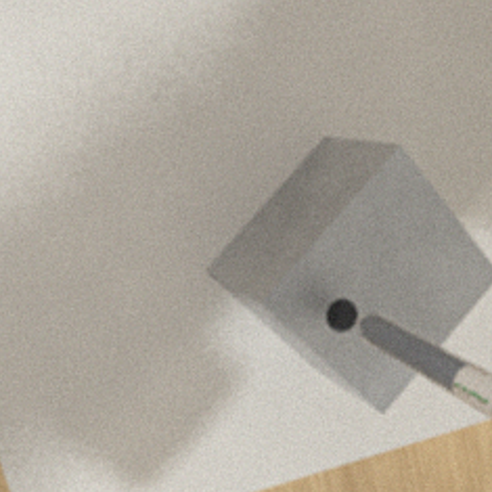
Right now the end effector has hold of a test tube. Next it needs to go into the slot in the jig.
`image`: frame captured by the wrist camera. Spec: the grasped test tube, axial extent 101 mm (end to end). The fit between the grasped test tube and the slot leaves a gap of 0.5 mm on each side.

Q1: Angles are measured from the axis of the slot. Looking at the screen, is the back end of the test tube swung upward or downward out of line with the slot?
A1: downward
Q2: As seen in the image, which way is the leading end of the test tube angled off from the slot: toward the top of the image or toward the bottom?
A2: top
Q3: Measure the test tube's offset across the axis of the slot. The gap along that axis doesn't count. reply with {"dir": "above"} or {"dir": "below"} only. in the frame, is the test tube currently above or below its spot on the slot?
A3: {"dir": "above"}
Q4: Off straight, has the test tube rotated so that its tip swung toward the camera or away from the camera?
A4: Toward the camera
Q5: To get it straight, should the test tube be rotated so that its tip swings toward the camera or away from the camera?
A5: Away from the camera
